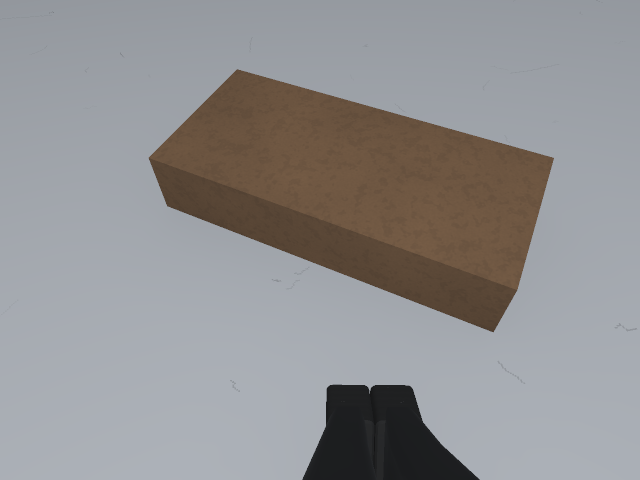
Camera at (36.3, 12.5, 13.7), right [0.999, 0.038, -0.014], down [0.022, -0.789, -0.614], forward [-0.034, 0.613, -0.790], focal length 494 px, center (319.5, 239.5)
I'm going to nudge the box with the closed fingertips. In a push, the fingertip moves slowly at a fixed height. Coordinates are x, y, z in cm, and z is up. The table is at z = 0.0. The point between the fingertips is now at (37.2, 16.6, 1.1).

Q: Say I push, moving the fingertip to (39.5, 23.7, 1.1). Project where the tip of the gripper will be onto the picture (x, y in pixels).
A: (431, 207)

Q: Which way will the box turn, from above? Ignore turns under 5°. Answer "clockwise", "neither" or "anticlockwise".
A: anticlockwise
